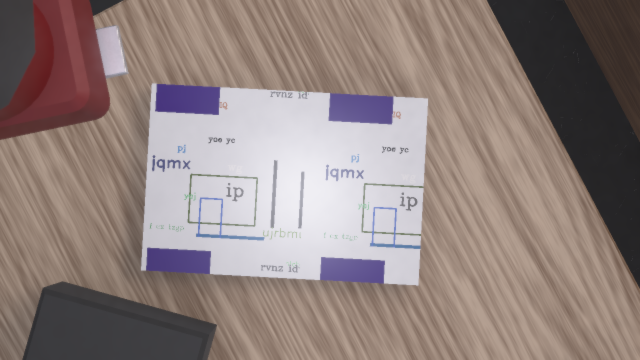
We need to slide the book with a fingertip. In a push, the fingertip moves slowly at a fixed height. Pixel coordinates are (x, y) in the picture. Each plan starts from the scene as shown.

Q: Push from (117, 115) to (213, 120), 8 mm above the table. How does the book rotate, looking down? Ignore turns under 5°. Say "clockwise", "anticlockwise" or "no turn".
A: clockwise

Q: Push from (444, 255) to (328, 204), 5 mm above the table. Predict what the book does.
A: It slides along with almost no turn.

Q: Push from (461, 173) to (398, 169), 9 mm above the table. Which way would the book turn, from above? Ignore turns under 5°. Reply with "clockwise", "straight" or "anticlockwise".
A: straight

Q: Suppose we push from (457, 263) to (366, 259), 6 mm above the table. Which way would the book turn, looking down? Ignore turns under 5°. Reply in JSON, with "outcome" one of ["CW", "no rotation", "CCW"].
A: {"outcome": "CW"}

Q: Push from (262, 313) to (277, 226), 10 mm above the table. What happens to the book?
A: It slides along with almost no turn.

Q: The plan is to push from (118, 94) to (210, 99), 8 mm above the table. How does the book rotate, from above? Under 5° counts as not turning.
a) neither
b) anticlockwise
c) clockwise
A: c
